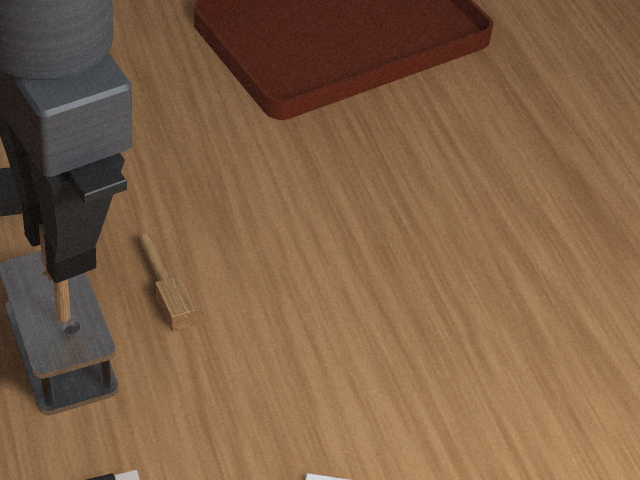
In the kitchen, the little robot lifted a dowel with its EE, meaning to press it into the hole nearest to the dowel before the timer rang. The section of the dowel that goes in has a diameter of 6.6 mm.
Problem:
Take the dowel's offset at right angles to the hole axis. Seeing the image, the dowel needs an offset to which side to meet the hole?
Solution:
The right

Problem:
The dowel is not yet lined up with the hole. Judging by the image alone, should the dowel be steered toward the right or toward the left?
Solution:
Toward the right

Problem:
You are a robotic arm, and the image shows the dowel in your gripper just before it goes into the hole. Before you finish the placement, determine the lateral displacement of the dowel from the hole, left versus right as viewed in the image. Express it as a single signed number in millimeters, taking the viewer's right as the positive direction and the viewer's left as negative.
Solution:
-3 mm

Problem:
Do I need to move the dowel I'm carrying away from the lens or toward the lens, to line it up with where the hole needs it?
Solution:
I need to move it toward the lens.

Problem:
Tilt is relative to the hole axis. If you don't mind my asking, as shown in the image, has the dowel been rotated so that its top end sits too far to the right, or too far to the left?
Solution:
Its top end sits 2° too far to the right.

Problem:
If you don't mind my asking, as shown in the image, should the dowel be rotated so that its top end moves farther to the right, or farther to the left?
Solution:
Its top end should move 2° farther to the left.
